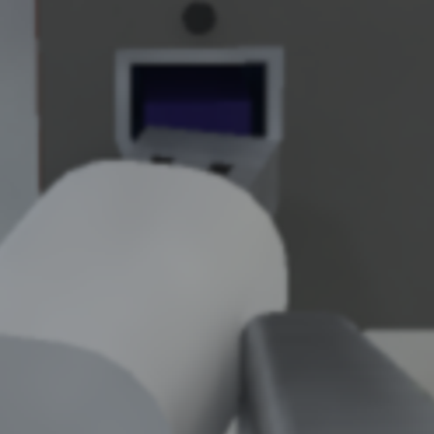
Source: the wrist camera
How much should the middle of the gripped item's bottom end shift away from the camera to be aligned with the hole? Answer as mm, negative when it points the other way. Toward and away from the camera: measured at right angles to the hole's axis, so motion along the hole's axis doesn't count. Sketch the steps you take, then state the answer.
Tip at (213, 188), hole at (198, 123)
Gap along the axis ≈ 3.6 mm
Pushed straight in, it lands at (209, 169)
Its miss has a component of 47.5 px away from the camera
Scale that way ≈ 15.55 px/mm
Offset = 47.5 / 15.55 = 3.1 mm
So: -3.1
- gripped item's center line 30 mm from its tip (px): (57, 418)
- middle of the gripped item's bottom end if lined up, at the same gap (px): (202, 141)
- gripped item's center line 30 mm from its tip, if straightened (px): (253, 396)
